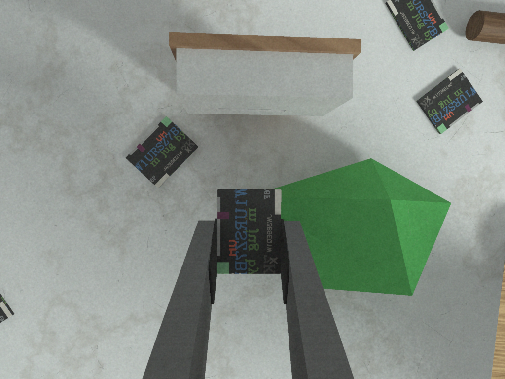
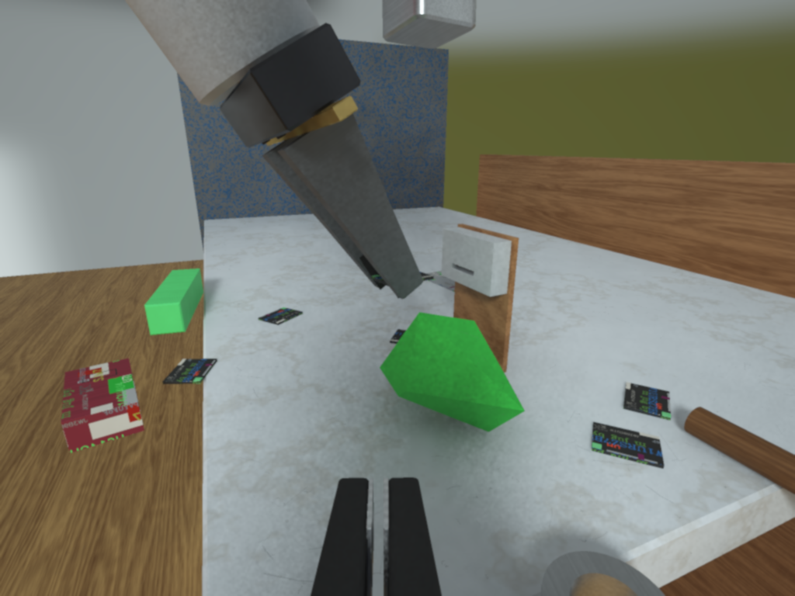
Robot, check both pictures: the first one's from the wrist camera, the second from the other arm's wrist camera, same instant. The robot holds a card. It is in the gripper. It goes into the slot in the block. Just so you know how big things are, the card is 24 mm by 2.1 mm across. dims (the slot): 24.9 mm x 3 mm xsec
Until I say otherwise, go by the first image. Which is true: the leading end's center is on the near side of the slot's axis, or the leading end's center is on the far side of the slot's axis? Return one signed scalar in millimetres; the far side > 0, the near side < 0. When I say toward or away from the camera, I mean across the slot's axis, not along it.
-1
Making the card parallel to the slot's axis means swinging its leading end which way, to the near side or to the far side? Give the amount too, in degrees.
0 degrees
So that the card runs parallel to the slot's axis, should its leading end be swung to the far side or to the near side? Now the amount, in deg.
0 degrees
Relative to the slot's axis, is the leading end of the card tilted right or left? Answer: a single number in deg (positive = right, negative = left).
0
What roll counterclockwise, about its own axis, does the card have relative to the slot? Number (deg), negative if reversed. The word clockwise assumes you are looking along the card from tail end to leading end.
4
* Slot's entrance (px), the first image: (251, 110)
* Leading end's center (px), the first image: (249, 189)
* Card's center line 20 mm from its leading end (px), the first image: (249, 241)
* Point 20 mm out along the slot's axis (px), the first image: (250, 163)
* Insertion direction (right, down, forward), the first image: [0.01, -1.00, -0.03]
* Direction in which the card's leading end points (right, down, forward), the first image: [0.01, -1.00, -0.03]
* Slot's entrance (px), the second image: (462, 269)
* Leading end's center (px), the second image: (423, 274)
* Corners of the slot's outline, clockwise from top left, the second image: (451, 263), (473, 271), (473, 276), (451, 267)
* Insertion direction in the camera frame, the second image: [0.88, -0.15, 0.44]
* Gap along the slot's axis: 30 mm
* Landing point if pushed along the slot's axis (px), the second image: (461, 268)
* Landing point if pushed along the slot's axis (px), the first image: (249, 109)
